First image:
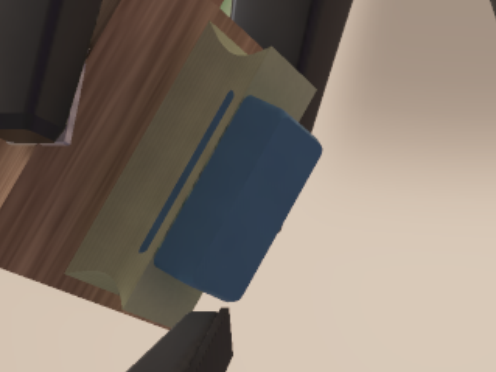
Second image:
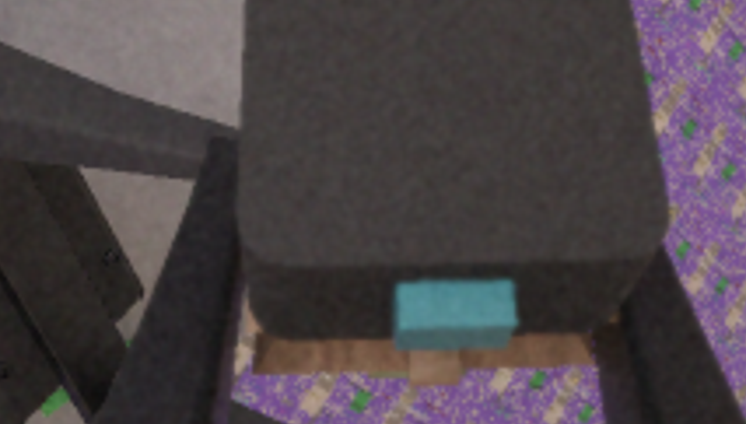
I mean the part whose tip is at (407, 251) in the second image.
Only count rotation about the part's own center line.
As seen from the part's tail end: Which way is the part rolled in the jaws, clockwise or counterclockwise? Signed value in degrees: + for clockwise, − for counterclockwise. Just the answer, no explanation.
-4
